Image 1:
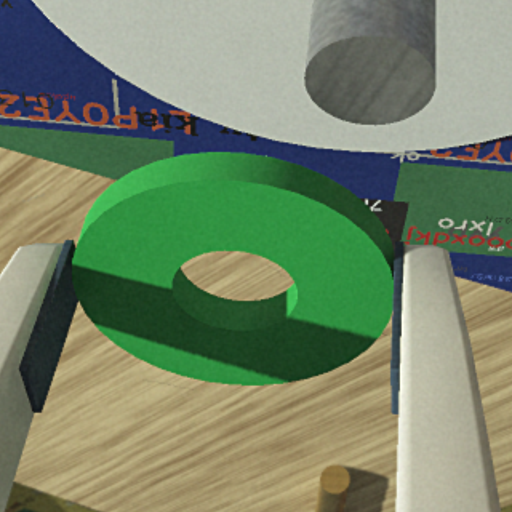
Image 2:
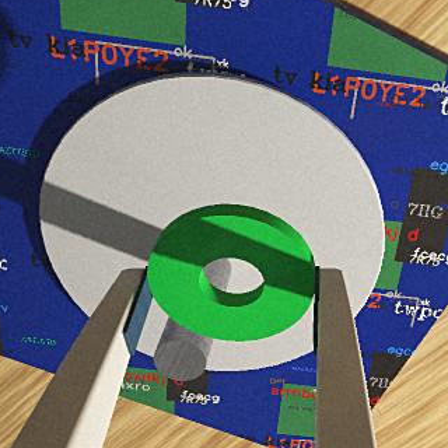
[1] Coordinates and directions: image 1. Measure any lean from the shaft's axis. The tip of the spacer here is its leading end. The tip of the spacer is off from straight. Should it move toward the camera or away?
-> toward
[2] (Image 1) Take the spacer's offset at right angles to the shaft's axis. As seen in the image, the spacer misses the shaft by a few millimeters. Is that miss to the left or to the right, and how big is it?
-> To the left, 13.9 mm
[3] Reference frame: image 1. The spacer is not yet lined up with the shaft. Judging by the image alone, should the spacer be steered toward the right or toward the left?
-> Toward the right
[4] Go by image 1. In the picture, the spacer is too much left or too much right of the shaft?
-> Too much left
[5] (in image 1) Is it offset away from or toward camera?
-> Away
